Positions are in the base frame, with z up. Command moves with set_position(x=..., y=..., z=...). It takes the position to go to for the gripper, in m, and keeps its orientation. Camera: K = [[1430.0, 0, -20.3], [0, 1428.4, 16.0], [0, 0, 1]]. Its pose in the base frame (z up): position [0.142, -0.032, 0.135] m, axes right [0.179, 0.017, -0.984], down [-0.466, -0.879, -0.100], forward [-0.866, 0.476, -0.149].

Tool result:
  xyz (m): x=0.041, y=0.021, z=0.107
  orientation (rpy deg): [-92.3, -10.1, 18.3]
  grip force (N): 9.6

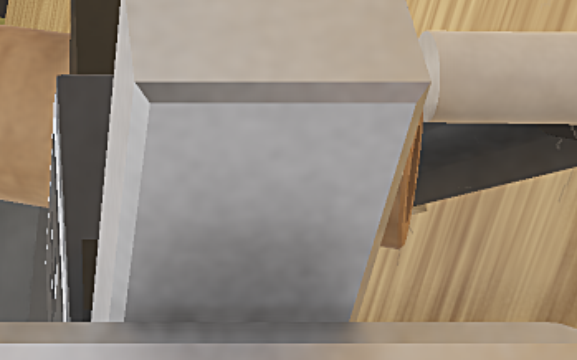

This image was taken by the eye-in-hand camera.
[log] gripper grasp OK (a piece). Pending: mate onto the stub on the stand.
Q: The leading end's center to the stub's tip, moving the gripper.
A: set_position(x=0.041, y=0.029, z=0.105)
